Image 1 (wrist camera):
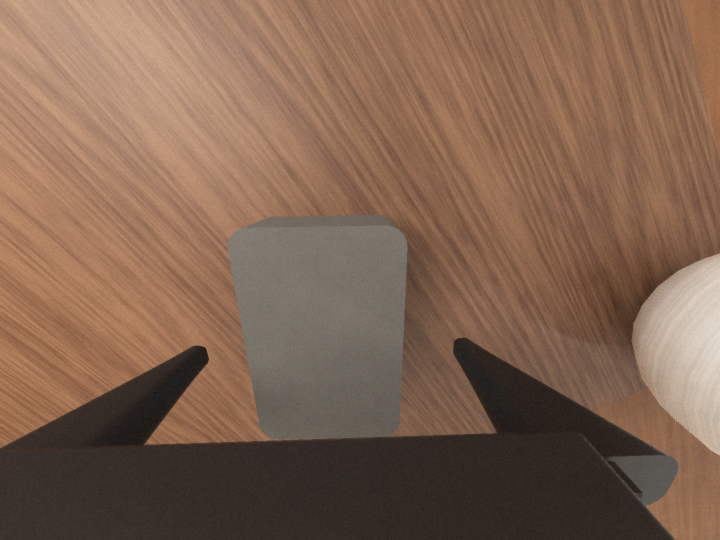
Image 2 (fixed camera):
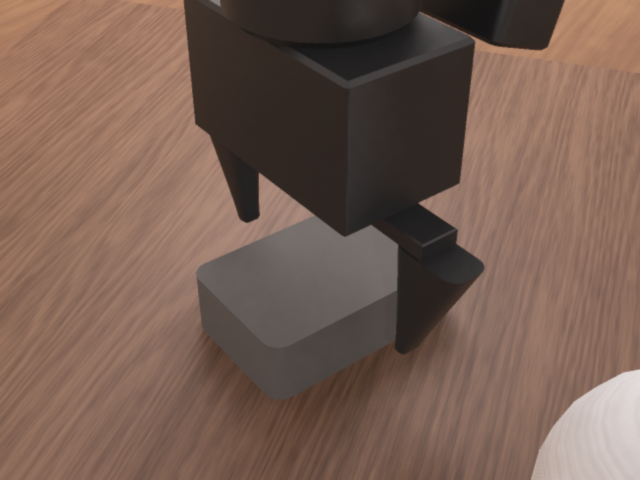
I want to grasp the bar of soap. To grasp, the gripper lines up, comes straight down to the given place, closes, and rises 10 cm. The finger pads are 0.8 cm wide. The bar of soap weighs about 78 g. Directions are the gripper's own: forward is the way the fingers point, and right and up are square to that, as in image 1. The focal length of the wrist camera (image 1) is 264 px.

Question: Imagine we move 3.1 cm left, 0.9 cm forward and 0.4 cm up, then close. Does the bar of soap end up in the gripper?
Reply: No.

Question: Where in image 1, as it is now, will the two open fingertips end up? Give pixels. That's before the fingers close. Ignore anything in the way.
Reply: [133, 331] and [362, 325]

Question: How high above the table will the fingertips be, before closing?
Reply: 1.1 cm

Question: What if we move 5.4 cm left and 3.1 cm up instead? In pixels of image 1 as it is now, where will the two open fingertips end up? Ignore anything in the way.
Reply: [8, 275] and [287, 267]

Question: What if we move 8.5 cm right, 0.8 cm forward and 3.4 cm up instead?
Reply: [453, 244] and [703, 237]
